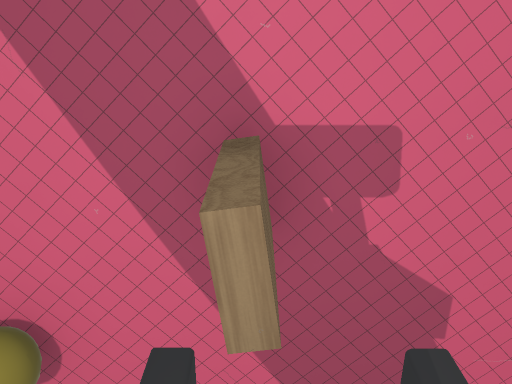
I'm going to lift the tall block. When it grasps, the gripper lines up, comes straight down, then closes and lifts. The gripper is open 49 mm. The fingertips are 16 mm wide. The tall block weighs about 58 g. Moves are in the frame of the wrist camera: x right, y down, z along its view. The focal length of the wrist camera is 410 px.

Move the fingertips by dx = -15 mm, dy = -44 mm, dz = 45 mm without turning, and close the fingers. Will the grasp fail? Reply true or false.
false

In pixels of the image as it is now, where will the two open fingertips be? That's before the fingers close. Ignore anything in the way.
[171, 193] and [311, 194]
